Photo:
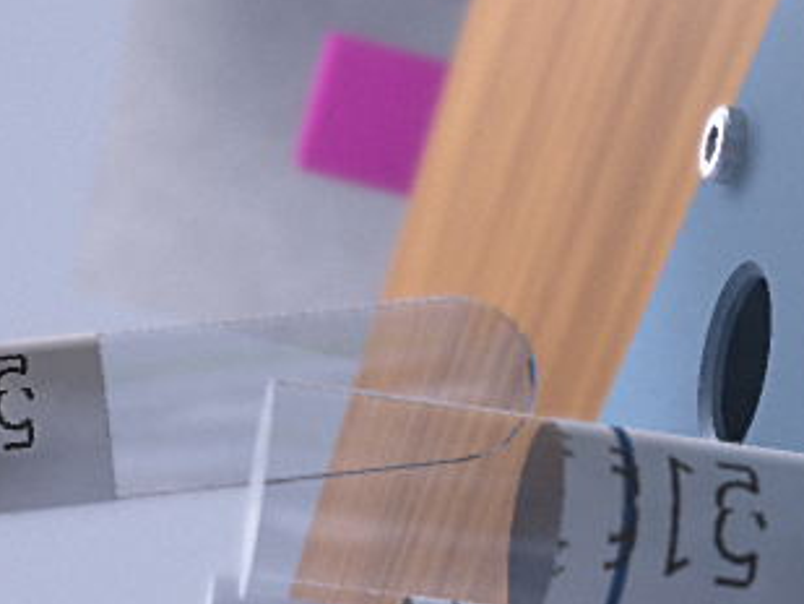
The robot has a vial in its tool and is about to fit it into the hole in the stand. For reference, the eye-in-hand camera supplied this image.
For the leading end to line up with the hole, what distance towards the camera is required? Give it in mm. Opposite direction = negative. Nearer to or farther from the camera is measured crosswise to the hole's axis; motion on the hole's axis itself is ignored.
3.3

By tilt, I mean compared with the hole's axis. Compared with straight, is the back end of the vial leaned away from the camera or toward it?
Toward the camera

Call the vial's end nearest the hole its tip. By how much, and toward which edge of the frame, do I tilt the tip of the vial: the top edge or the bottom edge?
14° toward the bottom edge

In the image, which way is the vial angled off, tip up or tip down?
Tip up

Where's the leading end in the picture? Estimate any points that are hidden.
x=532, y=371

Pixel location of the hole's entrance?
x=732, y=362

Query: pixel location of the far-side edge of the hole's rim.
x=705, y=359

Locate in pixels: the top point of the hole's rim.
x=747, y=273

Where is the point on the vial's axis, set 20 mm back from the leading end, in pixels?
x=265, y=399

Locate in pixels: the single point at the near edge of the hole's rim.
x=762, y=365

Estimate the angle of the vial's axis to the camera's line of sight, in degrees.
76

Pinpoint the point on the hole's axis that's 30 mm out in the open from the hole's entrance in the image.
x=326, y=301

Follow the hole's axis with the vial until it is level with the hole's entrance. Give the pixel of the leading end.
x=712, y=397

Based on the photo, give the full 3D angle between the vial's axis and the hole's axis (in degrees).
14
